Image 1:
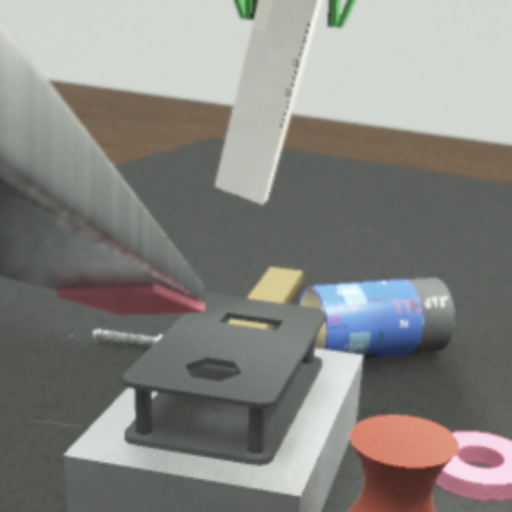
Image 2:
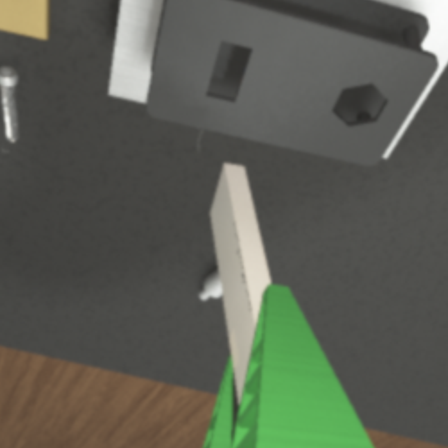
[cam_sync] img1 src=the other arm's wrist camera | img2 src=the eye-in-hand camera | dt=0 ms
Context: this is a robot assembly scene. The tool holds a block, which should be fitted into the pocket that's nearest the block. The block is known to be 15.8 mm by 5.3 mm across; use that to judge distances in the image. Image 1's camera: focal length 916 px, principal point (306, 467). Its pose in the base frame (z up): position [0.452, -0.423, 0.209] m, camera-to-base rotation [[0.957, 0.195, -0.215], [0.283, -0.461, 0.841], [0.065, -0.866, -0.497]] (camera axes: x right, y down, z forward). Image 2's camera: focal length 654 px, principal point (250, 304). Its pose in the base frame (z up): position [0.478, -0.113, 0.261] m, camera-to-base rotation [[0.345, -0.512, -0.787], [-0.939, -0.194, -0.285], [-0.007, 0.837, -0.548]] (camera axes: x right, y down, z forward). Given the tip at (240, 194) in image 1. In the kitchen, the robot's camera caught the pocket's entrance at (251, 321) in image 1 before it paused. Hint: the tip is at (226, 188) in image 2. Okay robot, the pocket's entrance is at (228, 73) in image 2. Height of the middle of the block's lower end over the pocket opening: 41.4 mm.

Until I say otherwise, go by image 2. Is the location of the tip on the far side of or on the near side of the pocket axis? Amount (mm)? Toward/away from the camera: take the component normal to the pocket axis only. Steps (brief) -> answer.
Image 2: tip at (226, 188), pocket at (228, 73)
Image 1: tip at (240, 194), pocket at (251, 321)
Let g be the gap along the axis, d the offset away from image 2's camera, and s the offset to the right in image 2
s ≈ 0.7 mm
In image 2 it looks 28.9 mm out along the axis: 0.61 g + 0.79 d = 28.9
In image 1 it looks 38.5 mm out along the axis: 0.93 g + 0.01 d - 0.36 s = 38.5
Solving: g = 41.6 mm, d = 4.4 mm
Final answer: Far side, 4.4 mm
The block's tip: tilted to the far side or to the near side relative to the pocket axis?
Far side
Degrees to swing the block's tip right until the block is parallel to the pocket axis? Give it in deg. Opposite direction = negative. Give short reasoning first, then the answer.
Tip at (226, 188)
50 mm back along its center line: (251, 324)
If it were straight, that would be at (220, 354)
The difference has a component of 29.3 px right
At about 4.6 px/mm, that's 29.3 / 4.6 = 6.4 mm
Its back end leans asin(6.4 / 50) = 7° that way, so its tip points left
Final answer: +7
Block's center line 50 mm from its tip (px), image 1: (283, 26)
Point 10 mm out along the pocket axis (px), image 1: (252, 292)
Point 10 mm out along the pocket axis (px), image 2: (227, 95)
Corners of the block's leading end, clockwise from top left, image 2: (226, 164), (240, 166), (227, 211), (213, 209)
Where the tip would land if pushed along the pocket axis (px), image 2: (230, 86)
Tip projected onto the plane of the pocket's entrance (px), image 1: (237, 321)
